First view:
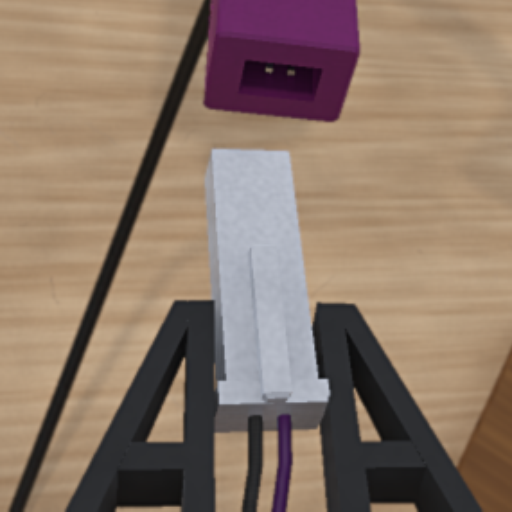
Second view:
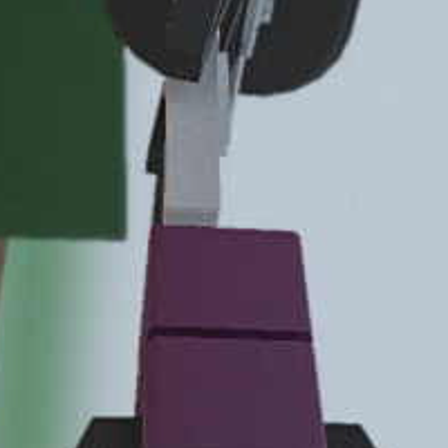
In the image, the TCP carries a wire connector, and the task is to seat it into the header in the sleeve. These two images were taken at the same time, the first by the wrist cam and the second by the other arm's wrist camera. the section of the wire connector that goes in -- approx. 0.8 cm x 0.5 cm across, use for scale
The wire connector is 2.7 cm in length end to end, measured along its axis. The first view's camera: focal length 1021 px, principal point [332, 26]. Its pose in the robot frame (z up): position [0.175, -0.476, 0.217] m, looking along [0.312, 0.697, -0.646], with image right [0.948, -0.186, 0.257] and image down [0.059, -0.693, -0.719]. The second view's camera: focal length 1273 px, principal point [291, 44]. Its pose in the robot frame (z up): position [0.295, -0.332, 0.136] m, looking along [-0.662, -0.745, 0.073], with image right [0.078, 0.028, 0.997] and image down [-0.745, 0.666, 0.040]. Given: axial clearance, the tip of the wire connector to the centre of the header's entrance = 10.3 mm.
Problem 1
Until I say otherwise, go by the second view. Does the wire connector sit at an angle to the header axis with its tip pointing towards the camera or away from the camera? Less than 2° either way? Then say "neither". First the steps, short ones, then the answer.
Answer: Tip at [191, 239]
20 mm back along its center line: [191, 99]
If it were straight, that would be at [188, 113]
The difference has a component of 14.9 px towards the camera
At about 7.55 px/mm, that's 14.9 / 7.55 = 2.0 mm
Its rear end leans asin(2.0 / 20) = 6° that way, so its tip points away from the camera
Final answer: away
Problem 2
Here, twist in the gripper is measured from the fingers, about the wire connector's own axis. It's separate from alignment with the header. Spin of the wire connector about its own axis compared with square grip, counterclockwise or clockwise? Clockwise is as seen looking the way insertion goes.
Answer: clockwise
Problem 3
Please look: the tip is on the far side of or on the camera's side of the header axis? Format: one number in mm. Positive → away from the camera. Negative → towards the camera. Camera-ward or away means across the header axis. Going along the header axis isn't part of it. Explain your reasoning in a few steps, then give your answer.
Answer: The second view: tip at [191, 239], header at [217, 292]
The first view: tip at [246, 163], header at [280, 81]
Let g be the gap along the axis, d the offset away from the second view's camera, and s the offset to the right in the second view
s ≈ -2.2 mm
In the second view it looks 5.1 mm out along the axis: 0.7 g - 0.71 d - 0.01 s = 5.1
In the first view it looks -3.5 mm across the axis (right is positive): -0.96 d + 0.28 s = -3.5
Solving: g = 10.3 mm, d = 3.0 mm
Final answer: +3.0
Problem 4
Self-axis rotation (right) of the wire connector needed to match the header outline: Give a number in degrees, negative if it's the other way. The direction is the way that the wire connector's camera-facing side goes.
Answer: +1
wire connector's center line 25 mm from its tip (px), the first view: [267, 393]
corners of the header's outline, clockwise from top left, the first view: [245, 59], [323, 68], [313, 101], [238, 93]
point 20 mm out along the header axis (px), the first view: [279, 235]
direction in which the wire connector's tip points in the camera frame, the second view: [0.06, 0.63, -0.77]
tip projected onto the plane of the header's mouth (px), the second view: [192, 318]
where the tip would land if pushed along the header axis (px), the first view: [248, 89]
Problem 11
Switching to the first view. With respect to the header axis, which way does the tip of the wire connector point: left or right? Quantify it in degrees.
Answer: left, 6°
